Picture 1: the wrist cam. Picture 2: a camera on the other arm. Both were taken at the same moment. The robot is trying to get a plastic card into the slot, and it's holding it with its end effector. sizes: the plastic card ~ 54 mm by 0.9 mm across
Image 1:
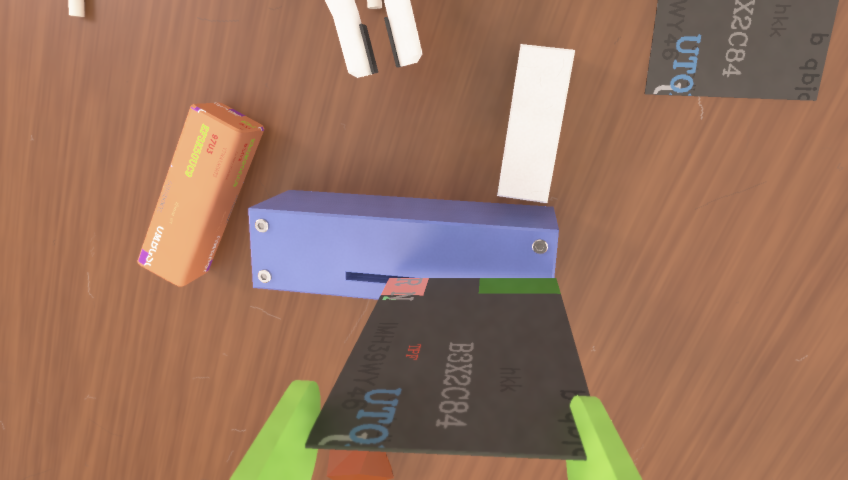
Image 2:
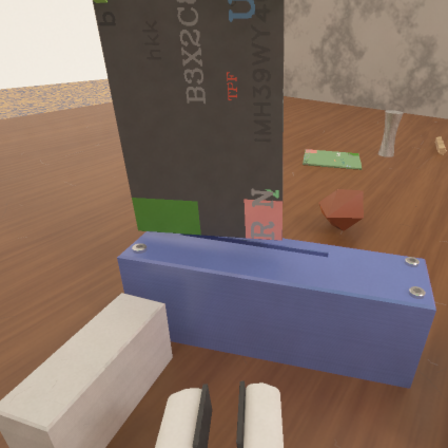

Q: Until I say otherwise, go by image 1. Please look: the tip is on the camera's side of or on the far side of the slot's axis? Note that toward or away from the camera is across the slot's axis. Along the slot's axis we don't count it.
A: Camera's side

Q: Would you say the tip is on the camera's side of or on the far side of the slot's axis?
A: Camera's side

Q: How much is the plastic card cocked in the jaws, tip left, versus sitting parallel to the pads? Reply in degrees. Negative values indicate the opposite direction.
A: -4

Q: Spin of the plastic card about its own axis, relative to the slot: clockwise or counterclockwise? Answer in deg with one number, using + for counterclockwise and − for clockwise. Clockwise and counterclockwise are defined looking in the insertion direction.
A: +4

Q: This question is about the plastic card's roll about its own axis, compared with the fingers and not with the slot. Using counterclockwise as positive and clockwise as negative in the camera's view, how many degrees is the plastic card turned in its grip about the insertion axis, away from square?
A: +4°

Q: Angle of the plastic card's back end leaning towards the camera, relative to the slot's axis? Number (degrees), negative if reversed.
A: 0

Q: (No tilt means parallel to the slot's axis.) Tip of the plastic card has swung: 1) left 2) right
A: 1

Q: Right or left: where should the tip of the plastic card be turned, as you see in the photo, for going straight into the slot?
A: right
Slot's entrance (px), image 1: (425, 283)
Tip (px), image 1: (471, 279)
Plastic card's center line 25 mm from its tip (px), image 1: (467, 310)
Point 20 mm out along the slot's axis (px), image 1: (414, 305)
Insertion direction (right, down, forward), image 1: [0.17, -0.27, 0.95]
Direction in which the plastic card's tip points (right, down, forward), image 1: [0.13, -0.29, 0.95]
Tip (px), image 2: (208, 235)
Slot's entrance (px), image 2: (252, 243)
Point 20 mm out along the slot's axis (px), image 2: (253, 192)
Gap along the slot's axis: 2.9 mm
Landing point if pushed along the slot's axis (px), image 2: (209, 242)
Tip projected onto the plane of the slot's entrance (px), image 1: (472, 276)
